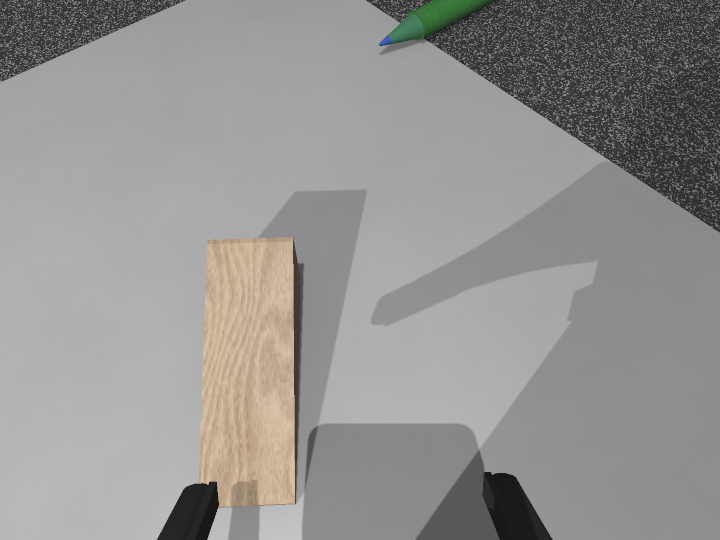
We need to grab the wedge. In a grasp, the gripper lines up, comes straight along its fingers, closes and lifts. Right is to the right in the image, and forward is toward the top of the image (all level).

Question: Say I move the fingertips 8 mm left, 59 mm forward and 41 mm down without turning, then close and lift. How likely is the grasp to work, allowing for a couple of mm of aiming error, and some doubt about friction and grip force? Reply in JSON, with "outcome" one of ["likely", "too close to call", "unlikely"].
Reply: {"outcome": "unlikely"}

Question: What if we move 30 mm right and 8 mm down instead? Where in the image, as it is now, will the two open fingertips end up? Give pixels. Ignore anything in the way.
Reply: (335, 496) and (583, 488)

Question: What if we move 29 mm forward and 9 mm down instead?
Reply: (240, 392) and (465, 386)
